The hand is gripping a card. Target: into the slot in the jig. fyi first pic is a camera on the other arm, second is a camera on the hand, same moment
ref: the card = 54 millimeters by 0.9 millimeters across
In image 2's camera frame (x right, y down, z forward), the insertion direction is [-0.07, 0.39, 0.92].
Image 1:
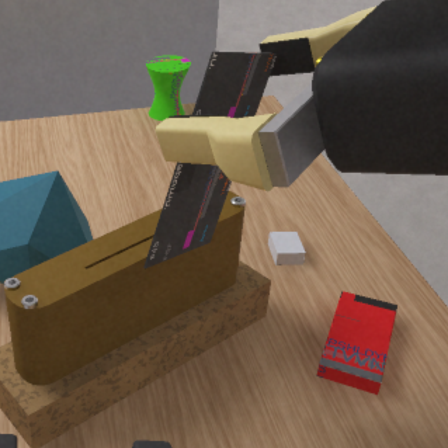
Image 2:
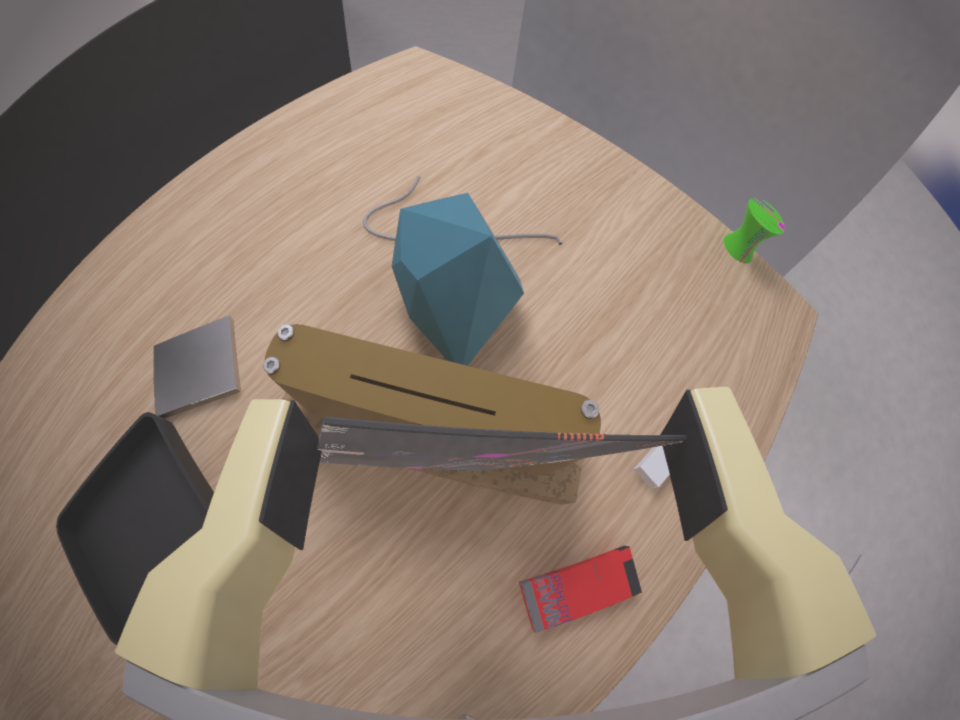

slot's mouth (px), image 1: (133, 245)
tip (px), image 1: (179, 254)
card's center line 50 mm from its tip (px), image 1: (216, 143)
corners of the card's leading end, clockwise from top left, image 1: (145, 267), (207, 242), (208, 243), (147, 268)
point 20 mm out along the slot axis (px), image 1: (134, 209)
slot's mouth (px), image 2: (420, 394)
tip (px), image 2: (400, 466)
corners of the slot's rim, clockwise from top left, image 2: (352, 374), (494, 411), (493, 415), (351, 378)
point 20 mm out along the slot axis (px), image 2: (416, 375)
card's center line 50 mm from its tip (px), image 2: (454, 456)
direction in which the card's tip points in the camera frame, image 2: [-0.40, 0.28, 0.87]
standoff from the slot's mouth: 10 mm
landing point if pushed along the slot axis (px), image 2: (404, 470)
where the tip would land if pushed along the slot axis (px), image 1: (178, 273)
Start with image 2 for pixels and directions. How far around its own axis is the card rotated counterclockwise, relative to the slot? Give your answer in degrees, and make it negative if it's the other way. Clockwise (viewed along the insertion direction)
14.6
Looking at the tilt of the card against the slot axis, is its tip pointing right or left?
left
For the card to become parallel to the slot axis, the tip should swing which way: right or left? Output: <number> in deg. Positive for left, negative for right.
-19.3
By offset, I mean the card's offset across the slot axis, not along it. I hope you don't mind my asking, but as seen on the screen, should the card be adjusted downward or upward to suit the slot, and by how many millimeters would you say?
Upward, 27 mm
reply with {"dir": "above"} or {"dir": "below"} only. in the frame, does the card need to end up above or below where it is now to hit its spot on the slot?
{"dir": "above"}
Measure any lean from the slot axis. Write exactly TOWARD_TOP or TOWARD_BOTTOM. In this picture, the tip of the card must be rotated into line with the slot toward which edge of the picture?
TOWARD_BOTTOM
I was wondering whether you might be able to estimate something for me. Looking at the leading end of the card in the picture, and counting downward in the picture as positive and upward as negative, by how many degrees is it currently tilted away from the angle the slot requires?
-4.4°
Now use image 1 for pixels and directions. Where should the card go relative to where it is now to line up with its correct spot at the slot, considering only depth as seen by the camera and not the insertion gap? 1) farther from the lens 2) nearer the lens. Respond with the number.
1
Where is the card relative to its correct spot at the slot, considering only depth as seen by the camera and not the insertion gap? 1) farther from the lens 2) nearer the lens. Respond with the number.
2
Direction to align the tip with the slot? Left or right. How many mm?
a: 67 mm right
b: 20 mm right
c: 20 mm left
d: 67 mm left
c
